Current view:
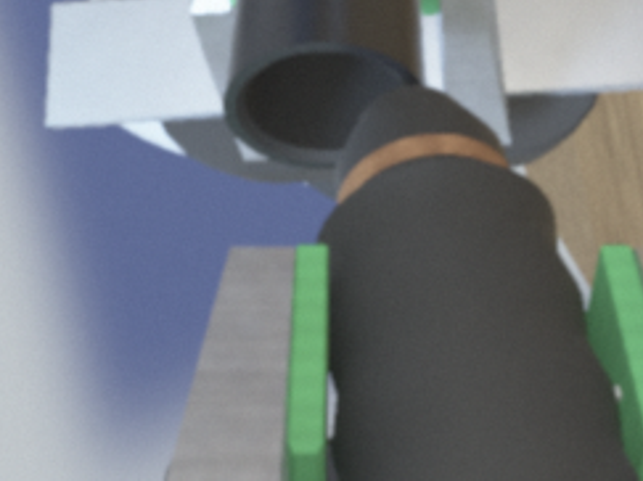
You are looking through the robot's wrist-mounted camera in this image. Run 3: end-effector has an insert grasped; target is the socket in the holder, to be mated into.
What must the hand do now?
Swing the insert's tail end 6.0° left and 8.7° away from the camera, pivoting on its tip. Move the insert 8 mm left and 1 mm away from the camera. Then slide it straight in.
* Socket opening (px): (325,110)
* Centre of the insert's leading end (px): (410,123)
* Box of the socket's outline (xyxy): [244, 57, 406, 157]
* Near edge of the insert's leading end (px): (409,85)
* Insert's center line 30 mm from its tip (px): (477,439)
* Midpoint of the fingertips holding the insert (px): (457,303)
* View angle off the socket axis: 53.4°
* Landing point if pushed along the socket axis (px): (409,104)
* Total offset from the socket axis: 8 mm
